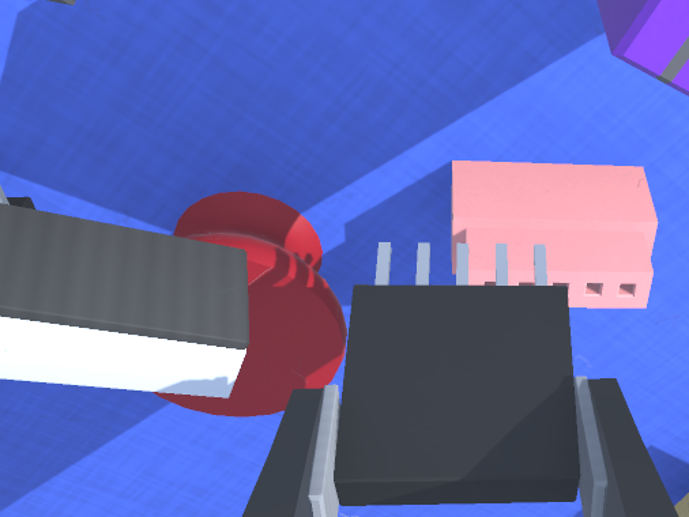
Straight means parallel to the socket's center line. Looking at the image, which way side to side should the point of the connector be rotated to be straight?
Left

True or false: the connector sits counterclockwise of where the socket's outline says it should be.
True.

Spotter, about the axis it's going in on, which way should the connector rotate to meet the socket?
Clockwise

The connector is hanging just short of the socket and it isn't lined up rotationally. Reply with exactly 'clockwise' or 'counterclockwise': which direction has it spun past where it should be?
counterclockwise

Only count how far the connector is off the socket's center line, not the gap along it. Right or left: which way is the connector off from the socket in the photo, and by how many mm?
Left, 13 mm

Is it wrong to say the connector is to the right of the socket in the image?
Yes

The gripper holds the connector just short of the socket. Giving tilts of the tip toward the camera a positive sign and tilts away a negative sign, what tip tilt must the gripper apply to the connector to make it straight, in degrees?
-9°

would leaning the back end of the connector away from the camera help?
no

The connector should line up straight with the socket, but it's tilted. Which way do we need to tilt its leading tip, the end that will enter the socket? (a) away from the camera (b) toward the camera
a

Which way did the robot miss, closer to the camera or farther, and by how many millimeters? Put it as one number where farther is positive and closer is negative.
-15 mm

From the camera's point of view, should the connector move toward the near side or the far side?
Toward the far side.
